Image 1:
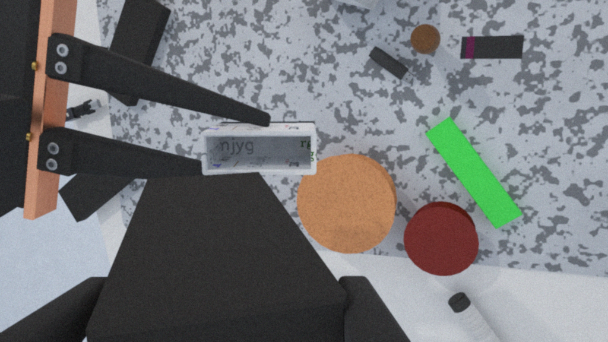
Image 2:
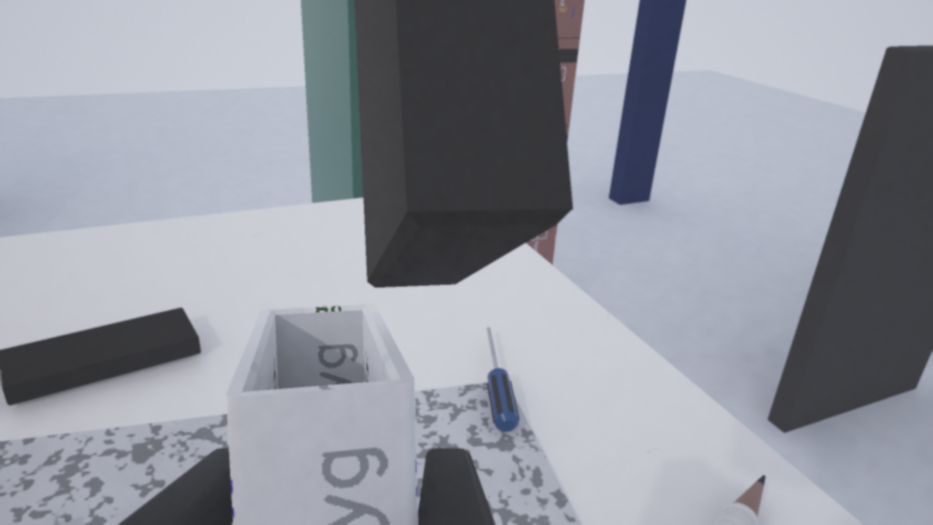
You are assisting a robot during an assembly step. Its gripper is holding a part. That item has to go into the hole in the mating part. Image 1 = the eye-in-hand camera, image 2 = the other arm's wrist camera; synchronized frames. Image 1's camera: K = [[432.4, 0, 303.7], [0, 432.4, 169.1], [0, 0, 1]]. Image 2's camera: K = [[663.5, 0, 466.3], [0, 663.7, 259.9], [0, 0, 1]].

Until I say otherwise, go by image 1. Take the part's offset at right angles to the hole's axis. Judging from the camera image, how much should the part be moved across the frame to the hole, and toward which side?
21 mm toward the right

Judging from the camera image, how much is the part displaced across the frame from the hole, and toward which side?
21 mm toward the left

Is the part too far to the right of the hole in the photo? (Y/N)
N

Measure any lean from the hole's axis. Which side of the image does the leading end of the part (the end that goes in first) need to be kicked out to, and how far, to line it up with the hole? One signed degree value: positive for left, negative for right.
-15°

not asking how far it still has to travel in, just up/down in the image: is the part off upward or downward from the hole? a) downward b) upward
a

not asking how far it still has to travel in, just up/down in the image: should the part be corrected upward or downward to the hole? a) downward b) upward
b
